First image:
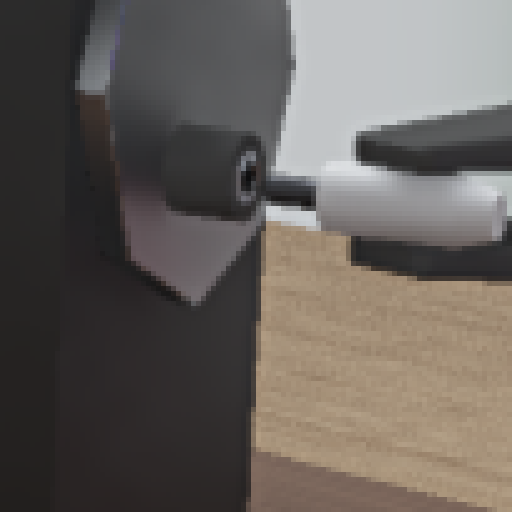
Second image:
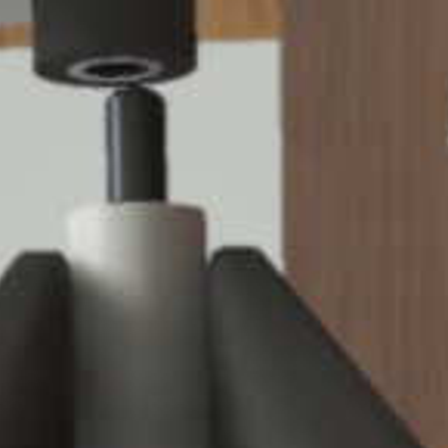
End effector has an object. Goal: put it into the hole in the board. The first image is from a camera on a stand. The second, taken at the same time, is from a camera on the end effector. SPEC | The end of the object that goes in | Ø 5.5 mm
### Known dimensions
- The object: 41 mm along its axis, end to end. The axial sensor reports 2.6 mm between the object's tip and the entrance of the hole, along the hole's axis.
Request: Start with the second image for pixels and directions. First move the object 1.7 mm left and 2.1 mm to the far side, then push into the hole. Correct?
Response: Yes. It's already straight, so go ahead.
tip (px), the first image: [266, 188]
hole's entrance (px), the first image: [247, 177]
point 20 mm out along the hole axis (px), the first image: [361, 192]
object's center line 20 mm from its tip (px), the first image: [380, 202]
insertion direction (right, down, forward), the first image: [-0.97, -0.15, 0.21]
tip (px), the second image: [135, 92]
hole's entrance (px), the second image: [115, 69]
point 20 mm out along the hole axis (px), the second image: [121, 288]
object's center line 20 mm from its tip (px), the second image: [140, 315]
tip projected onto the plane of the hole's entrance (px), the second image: [134, 63]
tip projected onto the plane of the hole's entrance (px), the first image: [252, 186]
